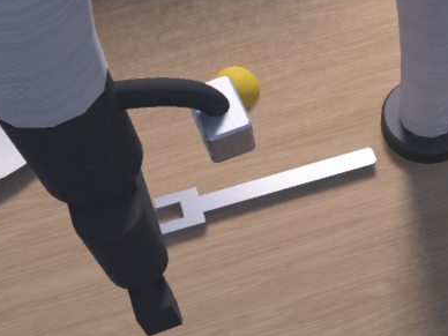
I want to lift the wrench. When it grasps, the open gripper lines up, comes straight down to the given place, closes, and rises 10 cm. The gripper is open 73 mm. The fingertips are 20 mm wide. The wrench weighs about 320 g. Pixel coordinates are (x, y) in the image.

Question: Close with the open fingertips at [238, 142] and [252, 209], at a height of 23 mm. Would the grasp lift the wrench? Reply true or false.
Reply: false
